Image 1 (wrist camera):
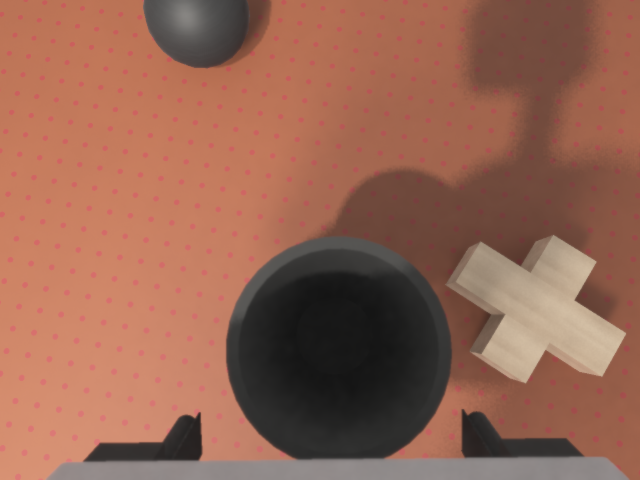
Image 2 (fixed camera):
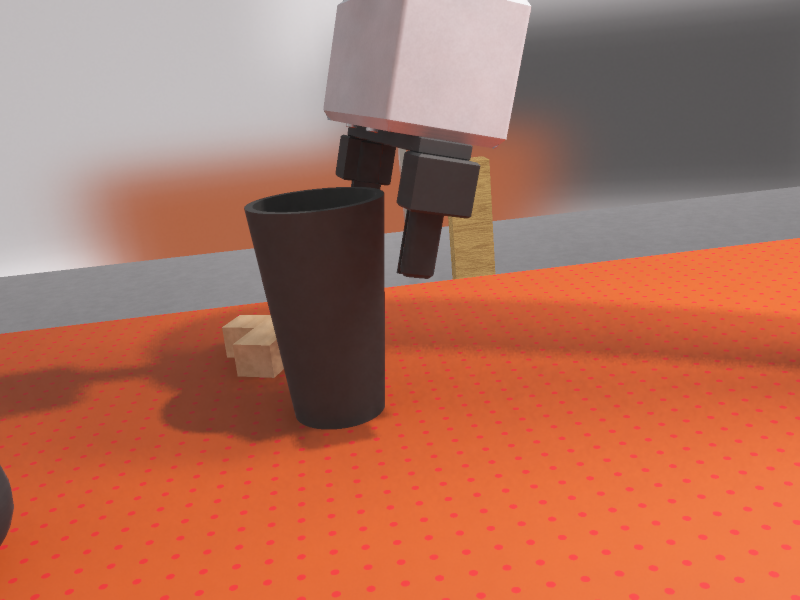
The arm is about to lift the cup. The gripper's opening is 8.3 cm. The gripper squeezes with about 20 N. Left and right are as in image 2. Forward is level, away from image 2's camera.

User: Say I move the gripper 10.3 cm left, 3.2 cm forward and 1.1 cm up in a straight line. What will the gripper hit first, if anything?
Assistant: The cup
